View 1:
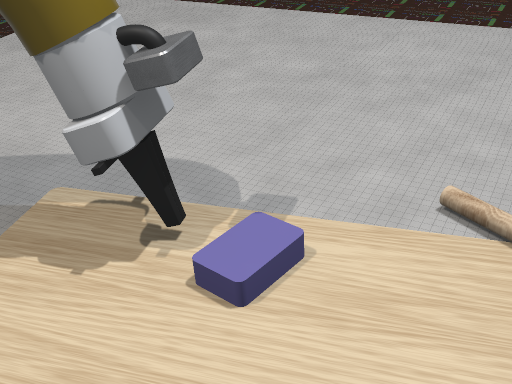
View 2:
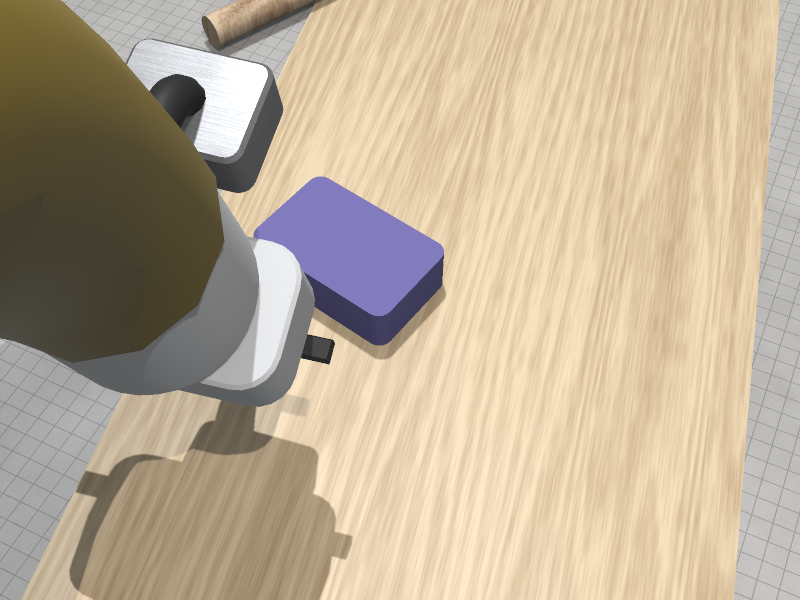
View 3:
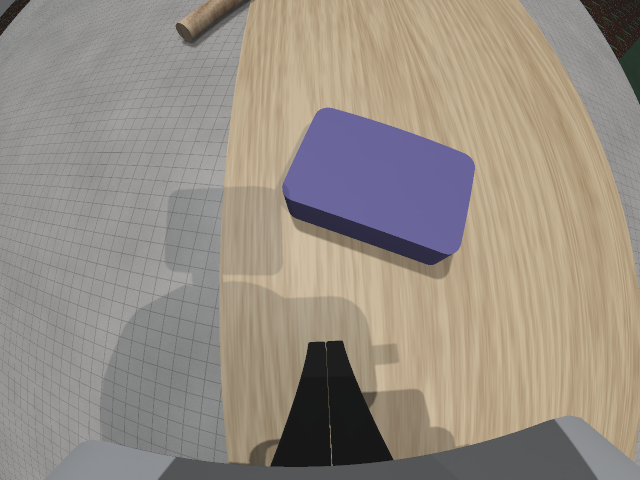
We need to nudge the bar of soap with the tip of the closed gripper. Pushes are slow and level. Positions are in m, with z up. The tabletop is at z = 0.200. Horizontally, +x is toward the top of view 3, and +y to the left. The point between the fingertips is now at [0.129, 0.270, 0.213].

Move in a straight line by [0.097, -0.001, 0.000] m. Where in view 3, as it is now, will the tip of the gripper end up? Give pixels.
[328, 144]

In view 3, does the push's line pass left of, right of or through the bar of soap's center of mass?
Left of it

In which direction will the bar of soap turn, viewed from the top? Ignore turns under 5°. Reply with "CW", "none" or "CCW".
CW
